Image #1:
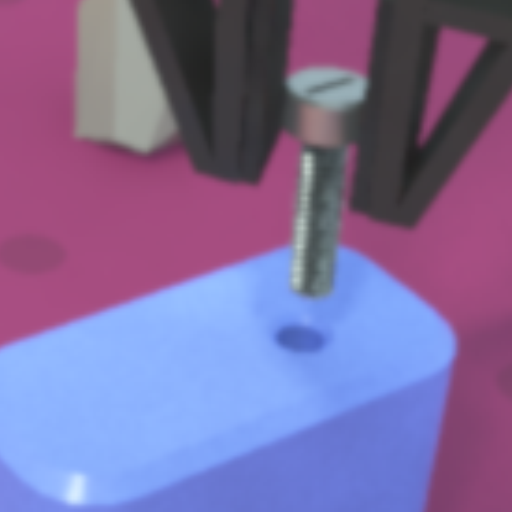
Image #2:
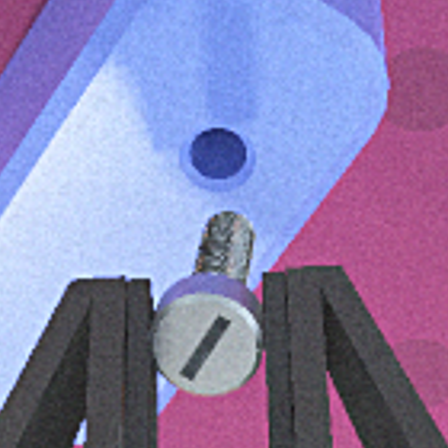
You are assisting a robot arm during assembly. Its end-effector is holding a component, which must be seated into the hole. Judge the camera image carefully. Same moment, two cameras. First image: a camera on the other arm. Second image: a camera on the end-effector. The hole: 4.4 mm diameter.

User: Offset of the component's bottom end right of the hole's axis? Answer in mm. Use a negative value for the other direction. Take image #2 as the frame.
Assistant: 1.2
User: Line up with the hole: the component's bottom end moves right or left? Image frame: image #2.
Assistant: Left
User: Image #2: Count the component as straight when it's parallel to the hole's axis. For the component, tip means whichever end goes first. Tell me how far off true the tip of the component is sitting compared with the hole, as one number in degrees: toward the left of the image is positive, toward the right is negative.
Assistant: -4°
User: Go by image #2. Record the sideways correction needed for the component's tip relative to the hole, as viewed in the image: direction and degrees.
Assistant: Left, 4°
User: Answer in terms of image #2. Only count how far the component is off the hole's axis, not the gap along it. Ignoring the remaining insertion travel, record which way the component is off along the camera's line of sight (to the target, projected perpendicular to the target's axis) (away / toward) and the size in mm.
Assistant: Away, 2.8 mm
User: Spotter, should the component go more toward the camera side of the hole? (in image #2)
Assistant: Yes
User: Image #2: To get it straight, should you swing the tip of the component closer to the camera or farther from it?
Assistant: closer
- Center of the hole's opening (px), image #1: (300, 332)
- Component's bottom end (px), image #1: (310, 289)
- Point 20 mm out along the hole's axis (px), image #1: (327, 136)
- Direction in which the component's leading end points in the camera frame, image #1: [-0.05, 0.86, 0.50]
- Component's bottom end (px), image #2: (229, 234)
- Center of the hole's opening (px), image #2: (217, 158)
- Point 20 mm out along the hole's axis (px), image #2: (208, 289)
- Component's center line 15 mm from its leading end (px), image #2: (210, 323)
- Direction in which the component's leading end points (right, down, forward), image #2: [0.07, -0.45, 0.89]
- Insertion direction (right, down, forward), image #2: [0.02, -0.53, 0.85]
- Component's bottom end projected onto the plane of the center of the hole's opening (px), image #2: (231, 191)
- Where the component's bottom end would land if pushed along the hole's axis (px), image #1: (301, 353)
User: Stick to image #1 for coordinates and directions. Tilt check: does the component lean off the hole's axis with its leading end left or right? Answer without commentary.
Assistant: Right
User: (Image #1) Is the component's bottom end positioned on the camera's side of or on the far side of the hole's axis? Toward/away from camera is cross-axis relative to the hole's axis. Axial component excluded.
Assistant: Camera's side
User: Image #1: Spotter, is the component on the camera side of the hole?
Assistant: Yes
